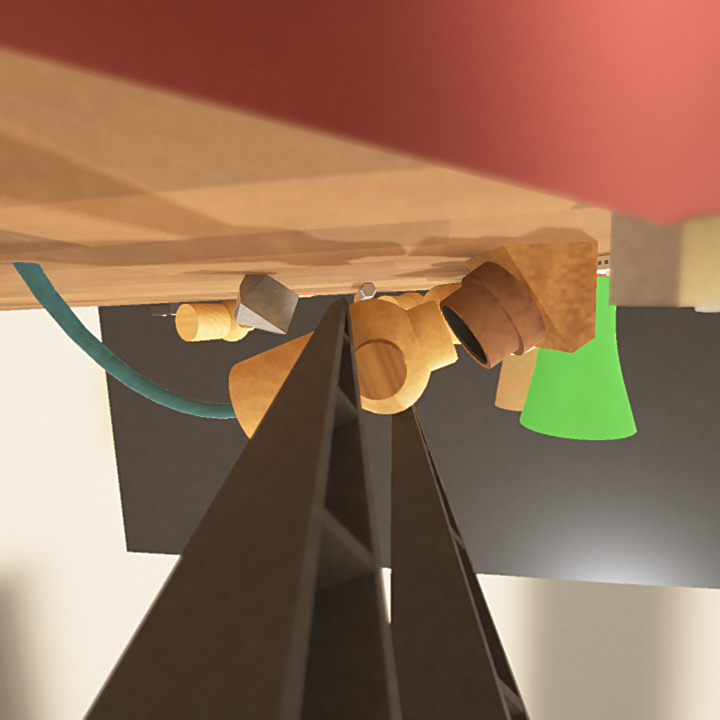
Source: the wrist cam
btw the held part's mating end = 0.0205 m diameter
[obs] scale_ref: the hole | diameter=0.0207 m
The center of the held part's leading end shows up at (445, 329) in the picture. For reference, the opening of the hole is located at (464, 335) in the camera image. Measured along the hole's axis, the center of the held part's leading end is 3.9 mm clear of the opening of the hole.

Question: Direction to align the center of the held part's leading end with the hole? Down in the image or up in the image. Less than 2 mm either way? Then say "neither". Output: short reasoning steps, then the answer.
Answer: Tip at (445, 329), hole at (464, 335)
Gap along the axis ≈ 3.9 mm
Pushed straight in, it lands at (455, 322)
Its miss has a component of 15.3 px up in the image
Scale that way ≈ 3.24 px/mm
Offset = 15.3 / 3.24 = 4.7 mm
So: down
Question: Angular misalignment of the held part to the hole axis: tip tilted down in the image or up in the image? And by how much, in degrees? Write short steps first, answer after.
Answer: Tip at (445, 329)
50 mm back along its center line: (300, 387)
If it were straight, that would be at (314, 422)
The difference has a component of 37.3 px up in the image
At about 3.12 px/mm, that's 37.3 / 3.12 = 12.0 mm
Its back end leans asin(12.0 / 50) = 14° that way, so its tip points down in the image
So: 14° down
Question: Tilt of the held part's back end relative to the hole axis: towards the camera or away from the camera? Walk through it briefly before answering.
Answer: If it were straight, the held part would be seen about 80° from end-on
It's seen about 86° from end-on
Its back end leans 86 - 80 = 6° away from the camera, so its tip points towards the camera
So: away
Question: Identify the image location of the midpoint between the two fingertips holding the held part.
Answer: (371, 350)
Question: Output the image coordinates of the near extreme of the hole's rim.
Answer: (470, 331)
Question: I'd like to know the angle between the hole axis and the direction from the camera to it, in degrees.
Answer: 78
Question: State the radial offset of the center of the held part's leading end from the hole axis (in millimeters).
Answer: 4.9
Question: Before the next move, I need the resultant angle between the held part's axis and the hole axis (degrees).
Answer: 15
